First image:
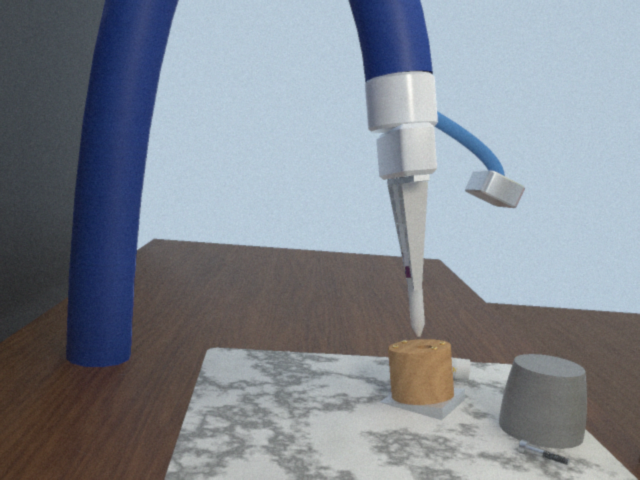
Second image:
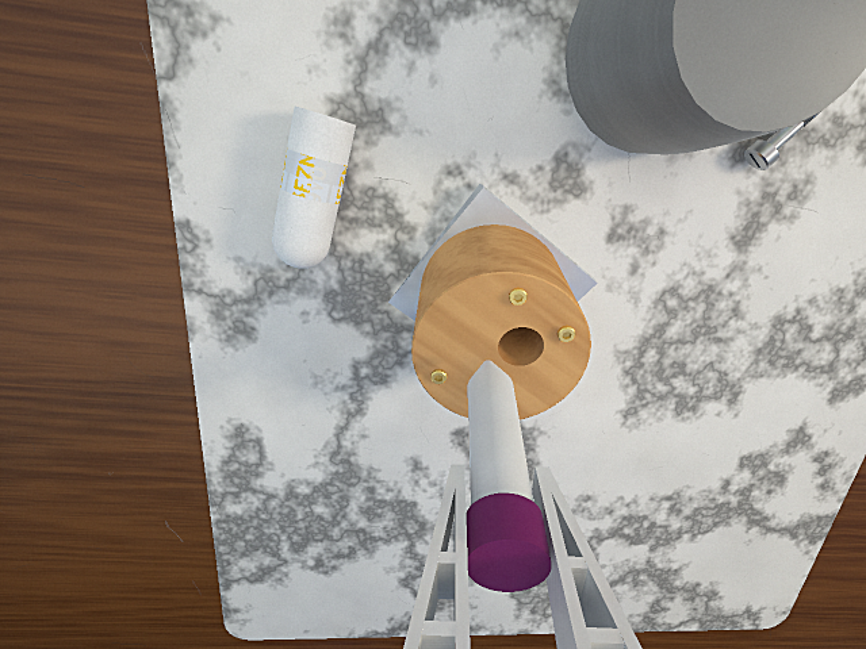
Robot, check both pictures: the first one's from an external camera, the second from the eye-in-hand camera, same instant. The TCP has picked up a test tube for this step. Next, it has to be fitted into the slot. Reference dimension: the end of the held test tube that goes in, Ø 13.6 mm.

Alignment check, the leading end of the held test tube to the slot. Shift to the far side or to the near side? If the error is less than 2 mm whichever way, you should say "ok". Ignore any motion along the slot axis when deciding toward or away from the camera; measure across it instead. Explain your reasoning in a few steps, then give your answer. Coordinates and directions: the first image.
The first image: tip at (418, 336), slot at (424, 346)
The second image: tip at (488, 364), slot at (520, 347)
Let g be the gap along the axis, d the offset away from the first image's camera, and s the offset to the right in the first image
s ≈ -4.6 mm
In the first image it looks 10.5 mm out along the axis: 0.98 g + 0.22 d = 10.5
In the second image it looks -11.4 mm across the axis (right is positive): -0.85 d + 0.52 s = -11.4
Solving: g = 8.3 mm, d = 10.6 mm
Answer: near side
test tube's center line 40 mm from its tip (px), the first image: (415, 295)
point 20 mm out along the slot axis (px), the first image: (422, 326)
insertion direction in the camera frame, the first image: [0.08, 0.99, 0.06]
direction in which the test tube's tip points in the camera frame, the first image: [0.08, 1.00, 0.05]
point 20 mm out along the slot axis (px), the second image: (529, 382)
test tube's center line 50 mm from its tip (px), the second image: (500, 488)
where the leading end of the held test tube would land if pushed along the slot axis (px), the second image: (486, 350)
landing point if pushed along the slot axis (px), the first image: (419, 344)

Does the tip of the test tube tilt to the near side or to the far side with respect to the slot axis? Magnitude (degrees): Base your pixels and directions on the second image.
0°
